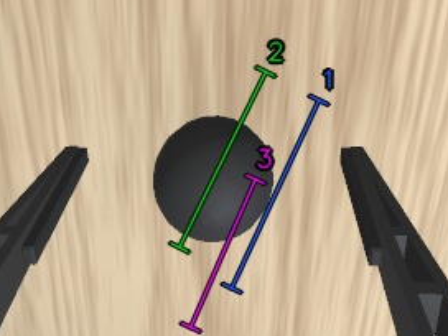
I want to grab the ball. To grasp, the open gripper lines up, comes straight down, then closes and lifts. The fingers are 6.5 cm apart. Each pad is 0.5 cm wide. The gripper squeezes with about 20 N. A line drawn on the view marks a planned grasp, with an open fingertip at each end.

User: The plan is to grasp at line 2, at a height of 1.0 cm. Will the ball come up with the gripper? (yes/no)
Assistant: yes
